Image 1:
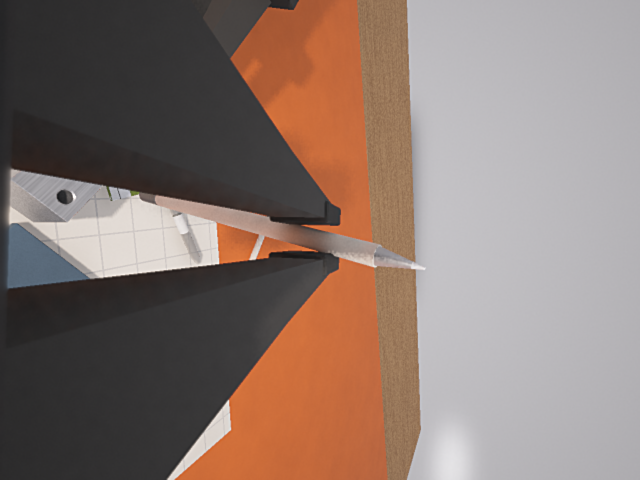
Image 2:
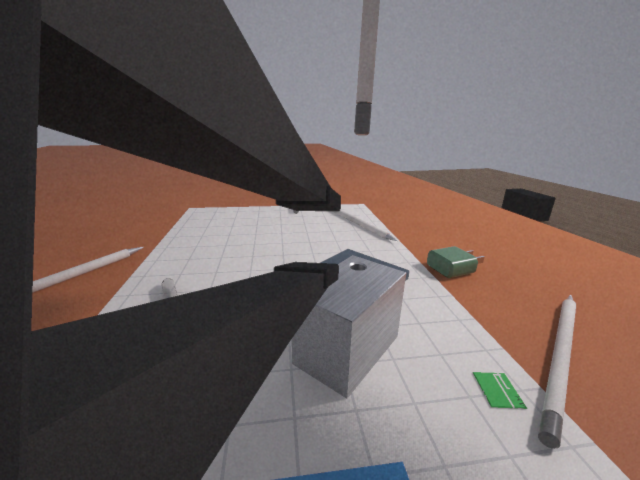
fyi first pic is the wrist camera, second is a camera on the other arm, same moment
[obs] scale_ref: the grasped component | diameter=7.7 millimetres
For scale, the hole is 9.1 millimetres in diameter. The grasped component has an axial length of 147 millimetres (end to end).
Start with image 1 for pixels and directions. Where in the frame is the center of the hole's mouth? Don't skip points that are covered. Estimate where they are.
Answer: (65, 197)

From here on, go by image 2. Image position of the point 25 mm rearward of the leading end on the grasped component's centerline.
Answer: (365, 80)

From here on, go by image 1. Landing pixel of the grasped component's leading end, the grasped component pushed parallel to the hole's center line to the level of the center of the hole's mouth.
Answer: (70, 198)

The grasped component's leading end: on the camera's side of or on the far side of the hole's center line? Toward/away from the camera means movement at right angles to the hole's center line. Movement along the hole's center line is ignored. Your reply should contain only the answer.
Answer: Far side

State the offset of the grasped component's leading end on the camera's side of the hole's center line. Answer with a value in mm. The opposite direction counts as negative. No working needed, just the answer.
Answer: -2.6

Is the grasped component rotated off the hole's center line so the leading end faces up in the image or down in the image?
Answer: Up

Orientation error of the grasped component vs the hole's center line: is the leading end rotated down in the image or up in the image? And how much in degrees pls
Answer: 10.6° up

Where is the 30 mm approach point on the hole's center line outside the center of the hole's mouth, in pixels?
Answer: (93, 195)

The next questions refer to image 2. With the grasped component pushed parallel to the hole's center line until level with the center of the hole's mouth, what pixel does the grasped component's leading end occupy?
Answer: (353, 265)

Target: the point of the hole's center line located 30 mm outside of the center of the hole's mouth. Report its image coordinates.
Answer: (361, 217)

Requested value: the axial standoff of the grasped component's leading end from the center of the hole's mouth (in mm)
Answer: 73.4

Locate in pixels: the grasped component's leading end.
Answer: (361, 134)

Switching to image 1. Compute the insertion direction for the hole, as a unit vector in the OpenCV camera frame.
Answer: [-0.88, -0.03, 0.47]

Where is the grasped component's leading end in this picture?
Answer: (145, 194)

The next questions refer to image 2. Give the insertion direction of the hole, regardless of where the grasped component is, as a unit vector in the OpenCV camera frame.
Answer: [-0.02, 0.93, 0.38]

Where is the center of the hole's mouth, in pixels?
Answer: (358, 266)

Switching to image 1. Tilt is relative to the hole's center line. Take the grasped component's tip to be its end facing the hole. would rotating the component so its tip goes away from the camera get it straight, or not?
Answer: no

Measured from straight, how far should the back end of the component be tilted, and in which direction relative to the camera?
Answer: 4.1°, away from the camera
